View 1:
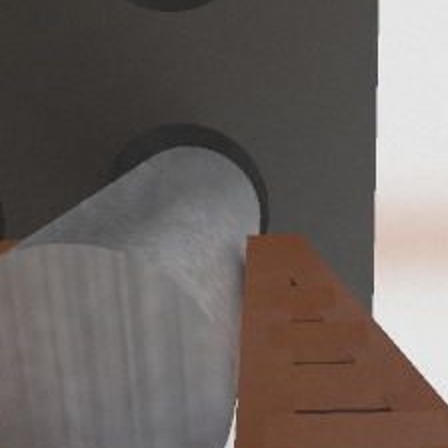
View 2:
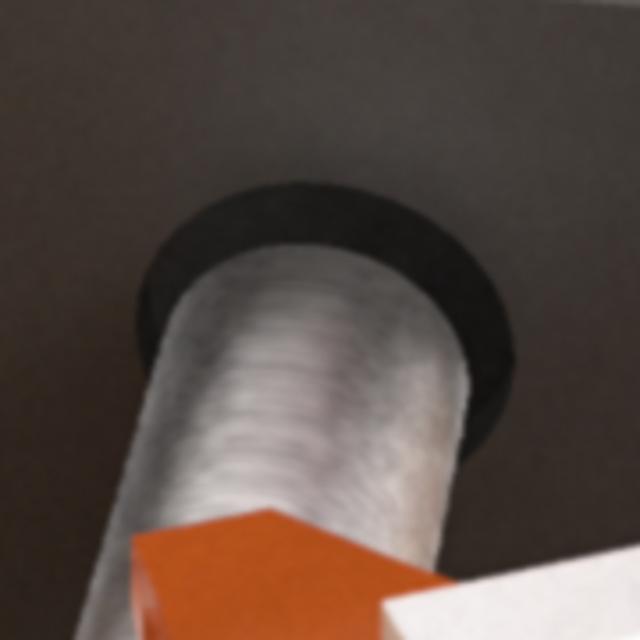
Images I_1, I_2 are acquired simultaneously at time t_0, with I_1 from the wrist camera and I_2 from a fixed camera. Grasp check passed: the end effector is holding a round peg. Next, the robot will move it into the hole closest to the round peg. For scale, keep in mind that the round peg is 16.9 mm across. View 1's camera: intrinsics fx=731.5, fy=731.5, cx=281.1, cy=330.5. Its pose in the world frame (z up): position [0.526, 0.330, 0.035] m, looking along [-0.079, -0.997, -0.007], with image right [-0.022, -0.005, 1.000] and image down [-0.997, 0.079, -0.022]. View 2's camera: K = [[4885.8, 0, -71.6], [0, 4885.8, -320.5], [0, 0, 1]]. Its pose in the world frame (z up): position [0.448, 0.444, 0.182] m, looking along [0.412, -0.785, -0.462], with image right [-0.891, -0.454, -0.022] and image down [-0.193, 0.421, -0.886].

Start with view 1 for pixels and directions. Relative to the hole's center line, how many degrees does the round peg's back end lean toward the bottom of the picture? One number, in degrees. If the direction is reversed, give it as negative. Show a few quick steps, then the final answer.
Tip at (191, 217)
50 mm back along its center line: (90, 380)
If it were straight, that would be at (89, 378)
The difference has a component of 2.3 px toward the bottom of the picture
At about 16.21 px/mm, that's 2.3 / 16.21 = 0.1 mm
Its back end leans asin(0.1 / 50) = 0° that way
Answer: 0
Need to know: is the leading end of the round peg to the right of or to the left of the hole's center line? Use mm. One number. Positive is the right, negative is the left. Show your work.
Tip at (191, 217), hole at (185, 210)
Gap along the axis ≈ 4.6 mm
Pushed straight in, it lands at (195, 210)
Its miss has a component of 9.8 px to the right
Scale that way ≈ 7.84 px/mm
Offset = 9.8 / 7.84 = 1.3 mm
Answer: +1.3
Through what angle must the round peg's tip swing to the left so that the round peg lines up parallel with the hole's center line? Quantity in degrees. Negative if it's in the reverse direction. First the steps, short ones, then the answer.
Tip at (191, 217)
50 mm back along its center line: (90, 380)
If it were straight, that would be at (89, 378)
The difference has a component of 0.1 px to the right
At about 17.5 px/mm, that's 0.1 / 17.5 = 0.0 mm
Its back end leans asin(0.0 / 50) = 0° that way
Answer: 0
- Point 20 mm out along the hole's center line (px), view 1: (161, 244)
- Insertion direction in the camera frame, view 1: [0.00, -0.33, 0.94]
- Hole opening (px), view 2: (323, 343)
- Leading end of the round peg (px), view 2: (314, 373)
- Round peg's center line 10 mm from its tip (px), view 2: (287, 482)
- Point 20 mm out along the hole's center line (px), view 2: (269, 562)
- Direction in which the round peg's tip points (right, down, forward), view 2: [0.21, -0.46, 0.86]
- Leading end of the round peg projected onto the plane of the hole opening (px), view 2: (326, 325)
